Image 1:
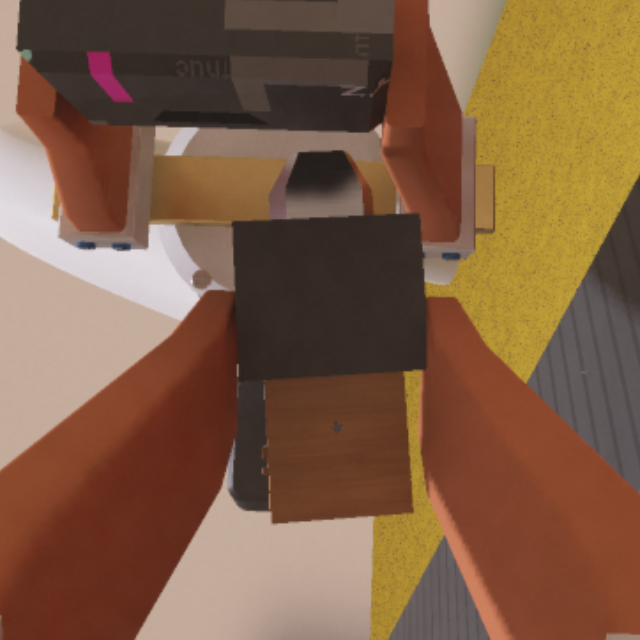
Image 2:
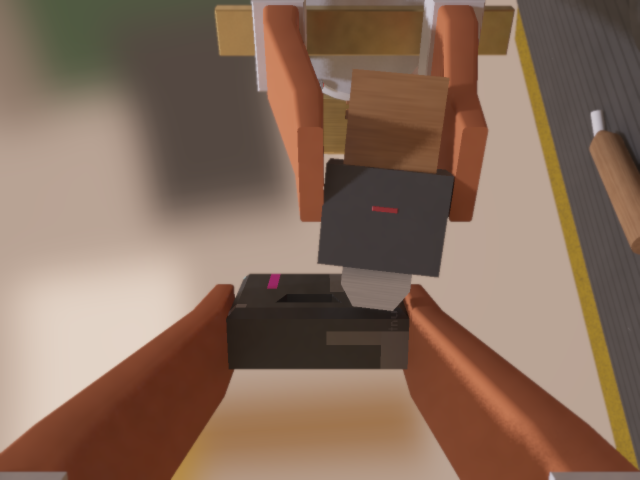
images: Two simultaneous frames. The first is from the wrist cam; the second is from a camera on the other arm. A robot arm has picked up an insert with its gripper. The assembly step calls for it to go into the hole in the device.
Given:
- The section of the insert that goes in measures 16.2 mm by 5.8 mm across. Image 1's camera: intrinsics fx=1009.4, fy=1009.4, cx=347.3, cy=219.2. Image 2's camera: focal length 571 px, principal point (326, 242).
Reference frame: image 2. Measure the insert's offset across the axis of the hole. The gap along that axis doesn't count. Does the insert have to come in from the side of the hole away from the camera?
No

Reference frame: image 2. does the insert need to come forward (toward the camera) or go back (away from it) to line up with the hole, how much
back, 11.0 mm

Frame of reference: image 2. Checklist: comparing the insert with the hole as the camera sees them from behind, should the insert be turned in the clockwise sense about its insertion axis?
No

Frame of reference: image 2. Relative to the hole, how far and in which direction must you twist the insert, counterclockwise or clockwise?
Twist it 5° counterclockwise.

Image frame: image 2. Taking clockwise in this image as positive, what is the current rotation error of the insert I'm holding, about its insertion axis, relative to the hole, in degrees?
+5°

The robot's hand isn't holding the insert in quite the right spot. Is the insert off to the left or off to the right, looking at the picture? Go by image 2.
It's off to the right.

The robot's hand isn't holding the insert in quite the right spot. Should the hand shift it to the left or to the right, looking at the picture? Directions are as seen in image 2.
It should shift it to the left.

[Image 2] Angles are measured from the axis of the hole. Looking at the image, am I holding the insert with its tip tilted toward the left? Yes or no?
Yes

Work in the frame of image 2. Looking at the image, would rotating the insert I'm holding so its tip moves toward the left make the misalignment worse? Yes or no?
Yes
